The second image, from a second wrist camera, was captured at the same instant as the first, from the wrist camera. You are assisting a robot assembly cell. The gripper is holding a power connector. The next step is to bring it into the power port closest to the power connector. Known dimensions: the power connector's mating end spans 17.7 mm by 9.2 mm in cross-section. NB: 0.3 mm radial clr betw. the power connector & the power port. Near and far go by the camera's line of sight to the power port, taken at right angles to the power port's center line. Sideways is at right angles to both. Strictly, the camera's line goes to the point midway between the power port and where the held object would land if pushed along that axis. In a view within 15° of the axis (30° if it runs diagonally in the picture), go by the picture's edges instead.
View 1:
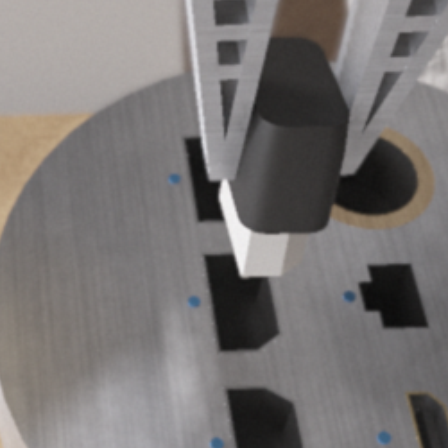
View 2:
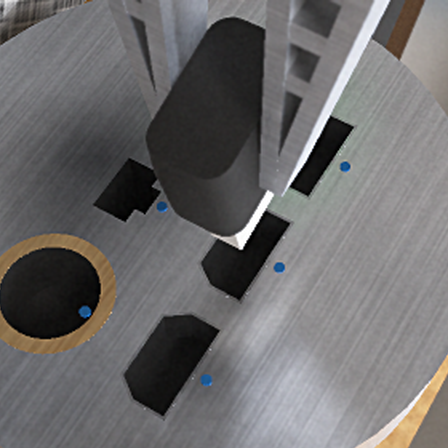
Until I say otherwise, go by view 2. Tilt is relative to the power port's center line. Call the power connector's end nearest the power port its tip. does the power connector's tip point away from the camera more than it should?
yes

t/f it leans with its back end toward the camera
true

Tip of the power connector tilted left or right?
Right
